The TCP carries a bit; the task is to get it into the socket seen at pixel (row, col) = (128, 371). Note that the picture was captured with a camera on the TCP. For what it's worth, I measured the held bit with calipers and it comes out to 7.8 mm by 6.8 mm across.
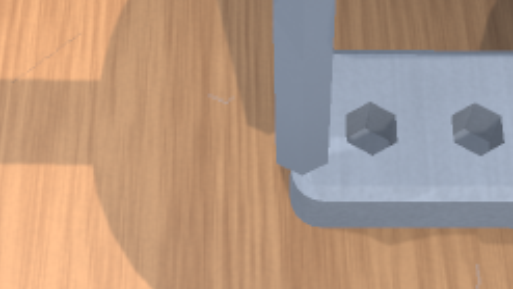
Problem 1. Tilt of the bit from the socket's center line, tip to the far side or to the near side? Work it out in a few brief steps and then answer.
If it were straight, the bit would be seen about 23° from end-on
It's seen about 35° from end-on
Its rear end leans 35 - 23 = 12° to the far side, so its tip points to the near side
Answer: near side
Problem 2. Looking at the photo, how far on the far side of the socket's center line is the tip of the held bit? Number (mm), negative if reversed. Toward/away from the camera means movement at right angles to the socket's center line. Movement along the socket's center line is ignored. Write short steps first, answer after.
Tip at (302, 152), socket at (371, 128)
Gap along the axis ≈ 7.9 mm
Pushed straight in, it lands at (300, 174)
Its miss has a component of 57.0 px to the near side
Scale that way ≈ 6.58 px/mm
Offset = 57.0 / 6.58 = 8.7 mm
Answer: -8.7
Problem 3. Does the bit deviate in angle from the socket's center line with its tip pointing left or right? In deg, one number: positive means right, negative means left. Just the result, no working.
3
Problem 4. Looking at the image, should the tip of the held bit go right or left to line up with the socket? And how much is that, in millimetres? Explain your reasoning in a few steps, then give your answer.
Tip at (302, 152), socket at (371, 128)
Gap along the axis ≈ 7.9 mm
Pushed straight in, it lands at (300, 174)
Its miss has a component of 63.3 px left
Scale that way ≈ 7.05 px/mm
Offset = 63.3 / 7.05 = 9.0 mm
Answer: right, 9.0 mm
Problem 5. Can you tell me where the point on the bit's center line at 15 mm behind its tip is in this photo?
(302, 80)
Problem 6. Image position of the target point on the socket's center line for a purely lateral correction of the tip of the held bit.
(376, 104)
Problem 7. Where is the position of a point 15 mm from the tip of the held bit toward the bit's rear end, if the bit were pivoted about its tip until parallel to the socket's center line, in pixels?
(305, 103)
